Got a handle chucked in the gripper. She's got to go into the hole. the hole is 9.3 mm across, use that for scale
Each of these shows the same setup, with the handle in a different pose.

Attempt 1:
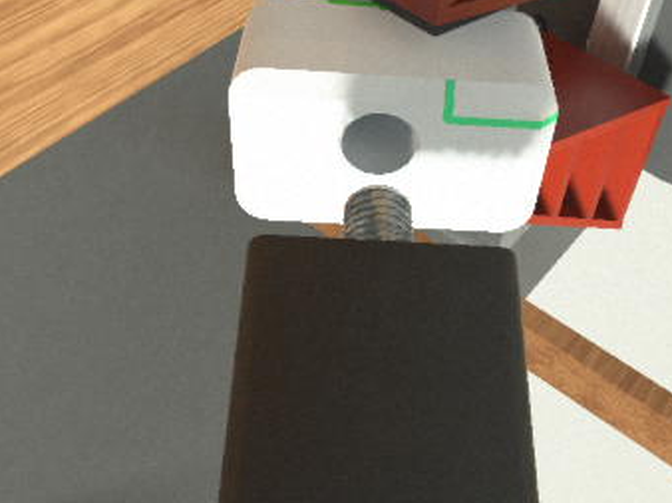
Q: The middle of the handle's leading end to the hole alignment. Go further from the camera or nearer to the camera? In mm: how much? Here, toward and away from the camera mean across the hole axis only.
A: 0.0 mm

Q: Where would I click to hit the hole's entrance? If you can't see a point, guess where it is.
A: (378, 147)

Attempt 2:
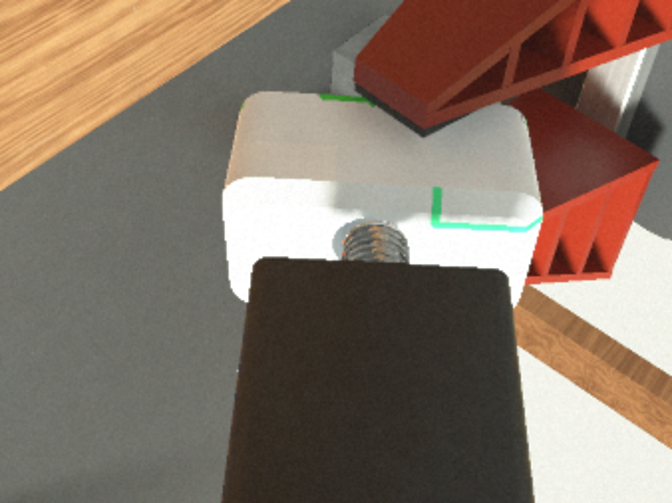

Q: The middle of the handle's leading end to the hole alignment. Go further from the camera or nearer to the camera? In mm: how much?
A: 5.4 mm further

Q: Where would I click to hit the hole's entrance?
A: (368, 247)

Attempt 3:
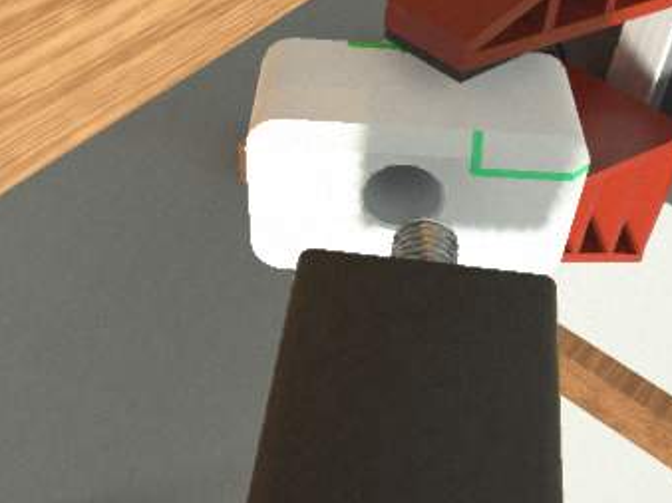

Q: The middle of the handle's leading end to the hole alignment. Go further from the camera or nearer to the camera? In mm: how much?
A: 3.1 mm nearer

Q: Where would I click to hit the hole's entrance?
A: (402, 198)

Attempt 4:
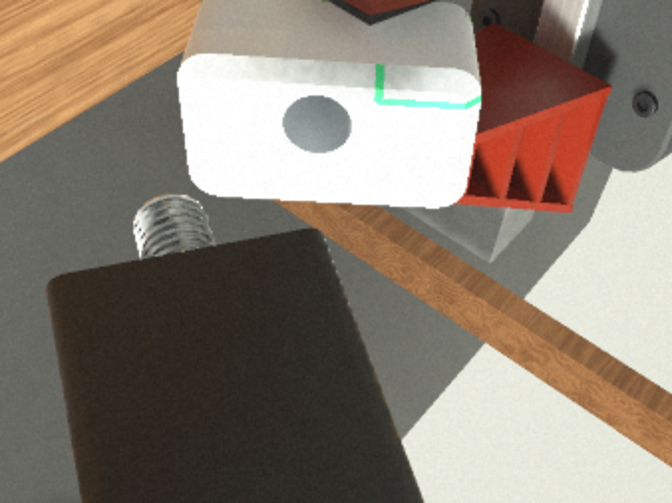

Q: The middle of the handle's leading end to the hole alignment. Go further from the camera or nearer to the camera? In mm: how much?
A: 0.7 mm further

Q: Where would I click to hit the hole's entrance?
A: (317, 127)

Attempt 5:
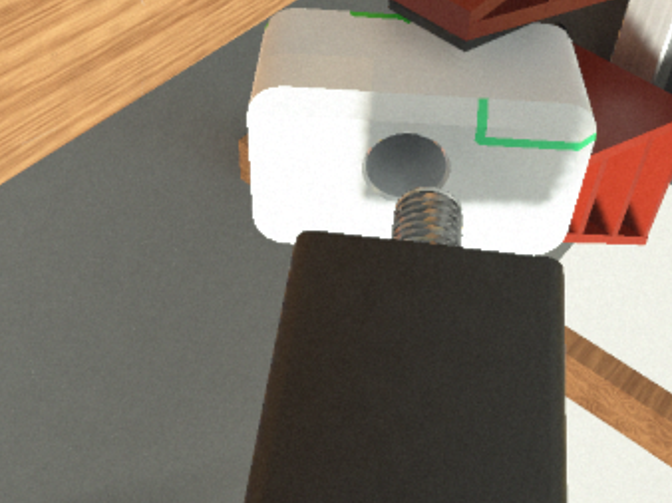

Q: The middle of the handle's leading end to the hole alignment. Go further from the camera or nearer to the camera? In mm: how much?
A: 2.0 mm nearer

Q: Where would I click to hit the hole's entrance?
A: (406, 169)

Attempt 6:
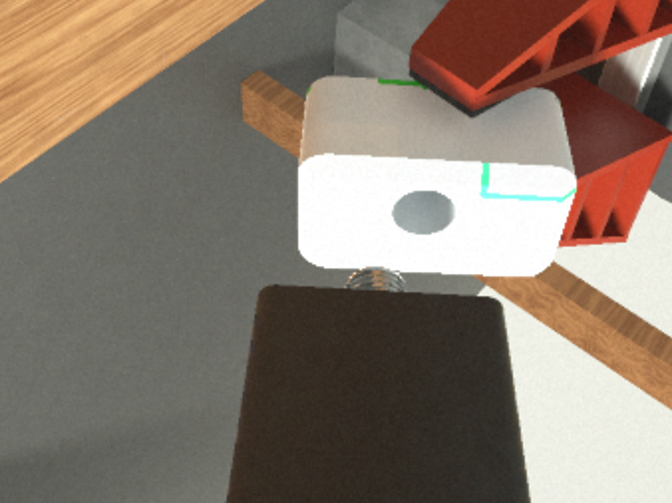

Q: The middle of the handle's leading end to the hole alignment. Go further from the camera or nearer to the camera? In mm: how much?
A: 7.6 mm further

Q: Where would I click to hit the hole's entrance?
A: (423, 215)

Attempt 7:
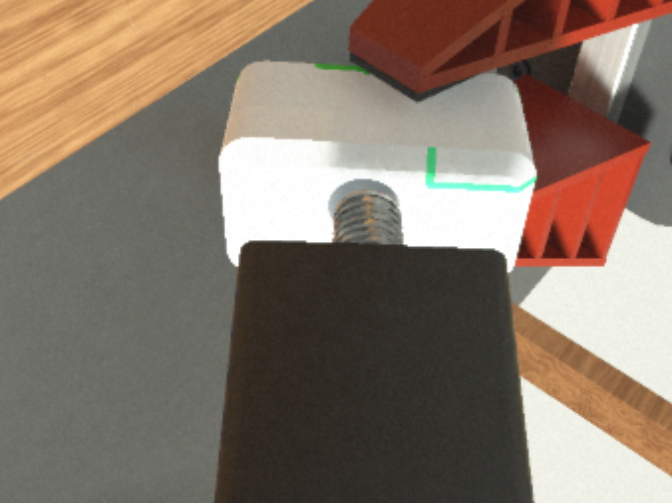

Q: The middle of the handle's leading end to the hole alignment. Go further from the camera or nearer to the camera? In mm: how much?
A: 7.1 mm further

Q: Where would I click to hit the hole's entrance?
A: (364, 209)

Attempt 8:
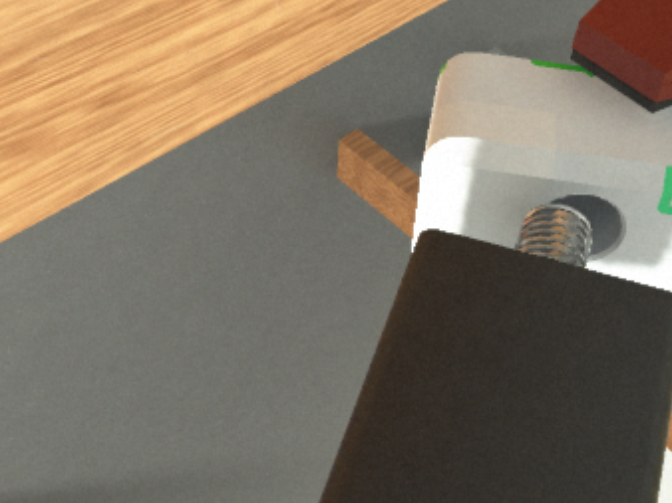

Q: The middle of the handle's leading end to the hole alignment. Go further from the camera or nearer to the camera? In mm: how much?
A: 0.7 mm further

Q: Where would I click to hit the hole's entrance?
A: (578, 229)
